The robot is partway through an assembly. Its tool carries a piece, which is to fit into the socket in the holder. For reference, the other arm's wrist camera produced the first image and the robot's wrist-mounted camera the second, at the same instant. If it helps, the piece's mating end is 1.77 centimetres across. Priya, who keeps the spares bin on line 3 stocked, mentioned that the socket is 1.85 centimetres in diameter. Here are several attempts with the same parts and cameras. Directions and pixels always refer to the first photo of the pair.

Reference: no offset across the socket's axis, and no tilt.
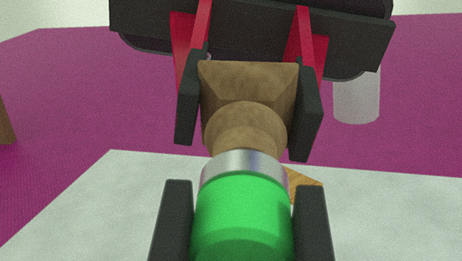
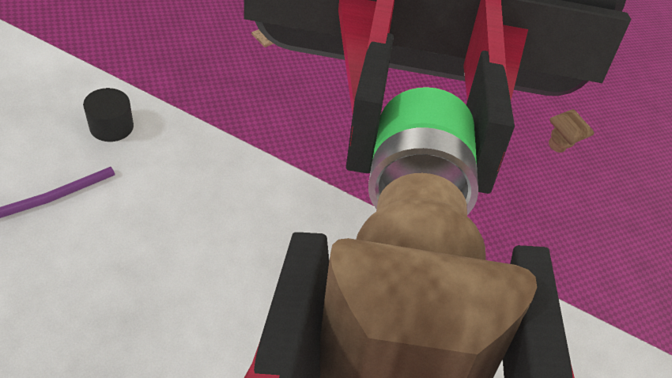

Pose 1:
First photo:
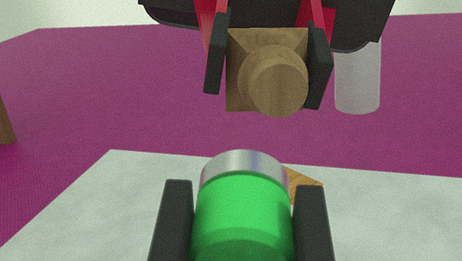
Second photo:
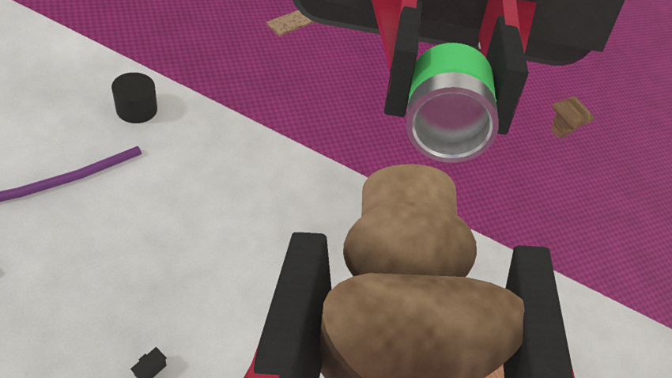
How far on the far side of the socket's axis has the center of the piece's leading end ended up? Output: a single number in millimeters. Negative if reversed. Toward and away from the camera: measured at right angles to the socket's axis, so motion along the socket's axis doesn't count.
-5.9

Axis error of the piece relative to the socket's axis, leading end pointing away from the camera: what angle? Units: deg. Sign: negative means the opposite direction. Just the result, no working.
-19

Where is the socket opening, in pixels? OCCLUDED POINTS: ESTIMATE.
(243, 182)

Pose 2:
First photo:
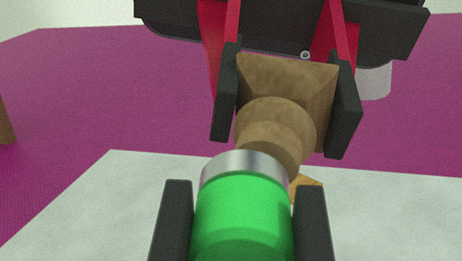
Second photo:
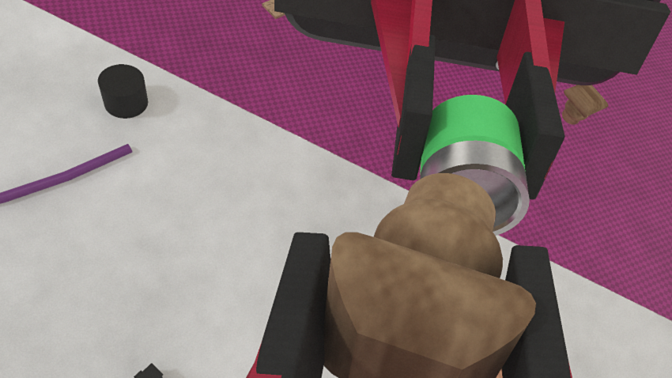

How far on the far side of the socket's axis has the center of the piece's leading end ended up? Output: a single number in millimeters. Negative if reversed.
-2.2

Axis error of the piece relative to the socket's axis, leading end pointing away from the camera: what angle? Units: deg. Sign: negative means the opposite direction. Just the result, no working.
-1

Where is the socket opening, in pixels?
(243, 182)

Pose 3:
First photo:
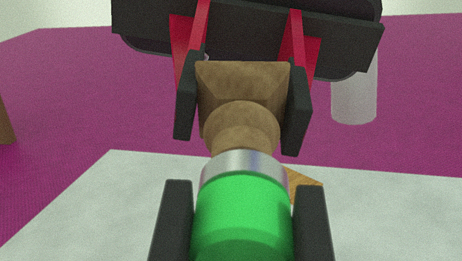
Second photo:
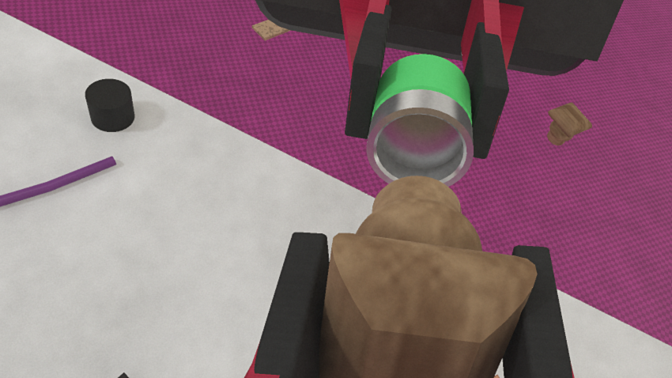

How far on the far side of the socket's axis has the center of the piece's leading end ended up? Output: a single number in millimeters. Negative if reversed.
+5.7

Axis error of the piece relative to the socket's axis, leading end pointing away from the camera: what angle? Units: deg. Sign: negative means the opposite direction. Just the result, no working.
+4

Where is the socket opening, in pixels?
(243, 182)

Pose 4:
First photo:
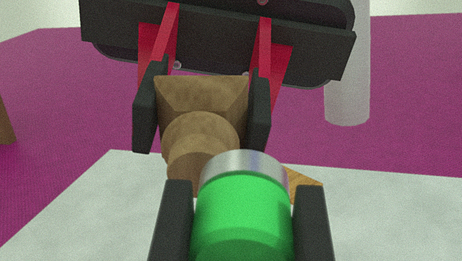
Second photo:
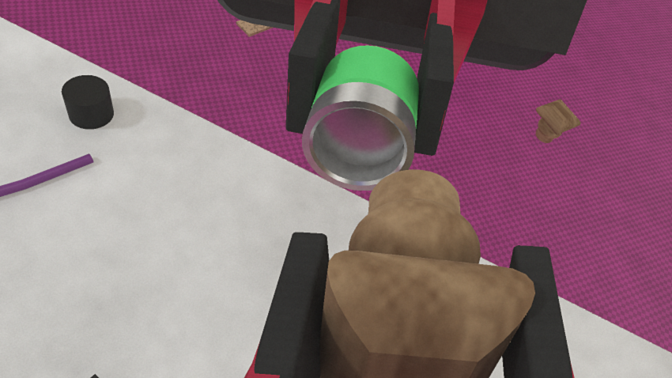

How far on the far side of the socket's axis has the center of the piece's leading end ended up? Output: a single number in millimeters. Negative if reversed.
+6.2

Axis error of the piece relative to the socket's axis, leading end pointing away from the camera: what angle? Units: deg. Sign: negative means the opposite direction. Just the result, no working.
-5

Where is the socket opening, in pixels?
(243, 182)

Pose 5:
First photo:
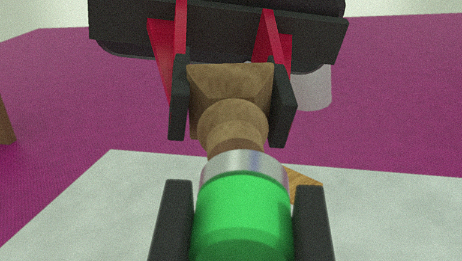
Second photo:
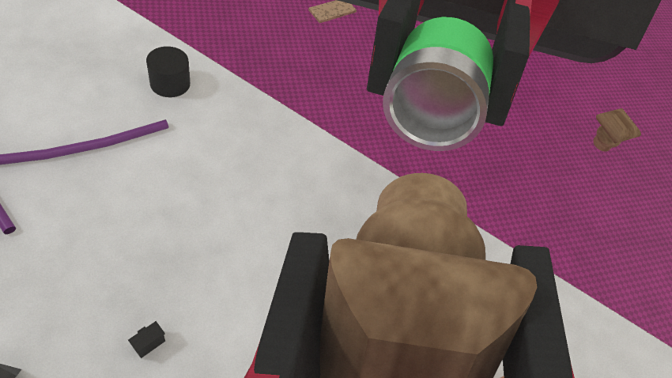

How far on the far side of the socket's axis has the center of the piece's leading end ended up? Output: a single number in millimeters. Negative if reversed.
+10.2

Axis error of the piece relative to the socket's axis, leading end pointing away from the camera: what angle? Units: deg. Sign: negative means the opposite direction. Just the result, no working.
+1

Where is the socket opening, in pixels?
(243, 182)
